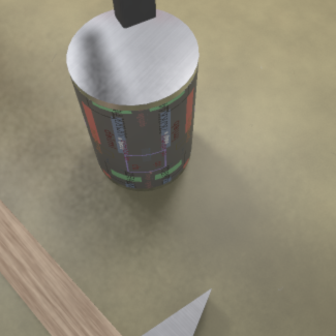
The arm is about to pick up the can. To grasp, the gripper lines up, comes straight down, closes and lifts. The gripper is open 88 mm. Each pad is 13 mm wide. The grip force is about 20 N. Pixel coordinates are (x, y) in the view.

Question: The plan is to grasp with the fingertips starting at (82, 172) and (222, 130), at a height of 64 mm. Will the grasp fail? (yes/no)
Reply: yes
